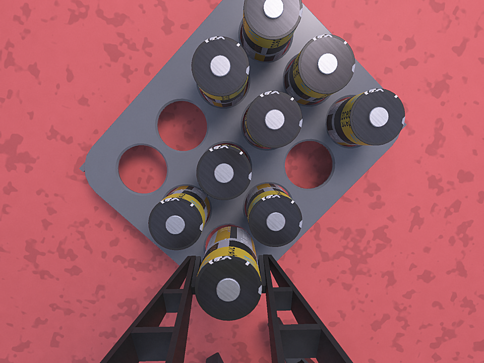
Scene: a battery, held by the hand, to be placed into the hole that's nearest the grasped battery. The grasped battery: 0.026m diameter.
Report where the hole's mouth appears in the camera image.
(228,248)
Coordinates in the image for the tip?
(231,249)
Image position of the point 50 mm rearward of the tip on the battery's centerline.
(228,288)
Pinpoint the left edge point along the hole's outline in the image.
(205,246)
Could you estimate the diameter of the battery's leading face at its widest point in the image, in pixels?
47 px
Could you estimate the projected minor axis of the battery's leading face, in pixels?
46 px
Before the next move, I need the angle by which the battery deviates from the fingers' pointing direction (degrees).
24°
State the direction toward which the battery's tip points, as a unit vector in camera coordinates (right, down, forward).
[-0.01, -0.07, 1.00]
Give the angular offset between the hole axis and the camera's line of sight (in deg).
20°
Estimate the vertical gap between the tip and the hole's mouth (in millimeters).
11.7 mm
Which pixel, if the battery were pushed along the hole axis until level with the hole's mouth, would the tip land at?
(231,242)
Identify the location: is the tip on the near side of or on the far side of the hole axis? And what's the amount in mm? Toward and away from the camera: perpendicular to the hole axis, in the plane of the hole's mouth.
near side, 3.5 mm
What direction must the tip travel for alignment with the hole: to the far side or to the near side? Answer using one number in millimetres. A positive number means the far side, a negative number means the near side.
+3.5
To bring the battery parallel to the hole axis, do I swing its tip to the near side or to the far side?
near side
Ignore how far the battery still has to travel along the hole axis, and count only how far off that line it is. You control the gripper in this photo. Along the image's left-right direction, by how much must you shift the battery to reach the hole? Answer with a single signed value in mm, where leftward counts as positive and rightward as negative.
+1.5 mm
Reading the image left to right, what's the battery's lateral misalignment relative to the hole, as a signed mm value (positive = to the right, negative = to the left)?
+1.5 mm
